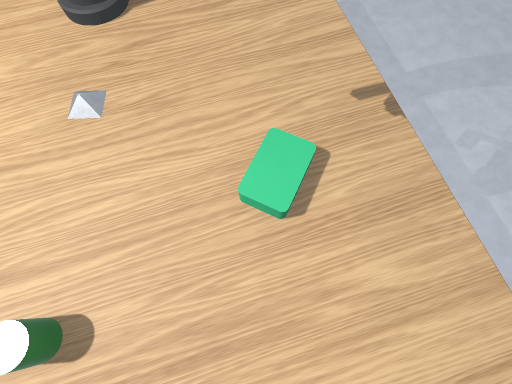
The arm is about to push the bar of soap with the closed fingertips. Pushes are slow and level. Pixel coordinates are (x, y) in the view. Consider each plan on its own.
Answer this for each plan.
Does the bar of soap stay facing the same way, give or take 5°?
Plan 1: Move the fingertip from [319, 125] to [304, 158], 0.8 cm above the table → No
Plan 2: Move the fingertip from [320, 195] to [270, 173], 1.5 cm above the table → No
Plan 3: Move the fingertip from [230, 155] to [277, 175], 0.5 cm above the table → Yes
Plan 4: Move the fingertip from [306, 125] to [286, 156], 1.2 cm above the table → Yes
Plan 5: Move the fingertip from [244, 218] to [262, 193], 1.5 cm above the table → Yes
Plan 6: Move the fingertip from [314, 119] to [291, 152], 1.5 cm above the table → Yes
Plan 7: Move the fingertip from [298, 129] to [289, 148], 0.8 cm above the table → Yes
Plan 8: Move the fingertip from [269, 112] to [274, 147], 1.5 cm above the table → Yes
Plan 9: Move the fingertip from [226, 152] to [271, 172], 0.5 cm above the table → Yes
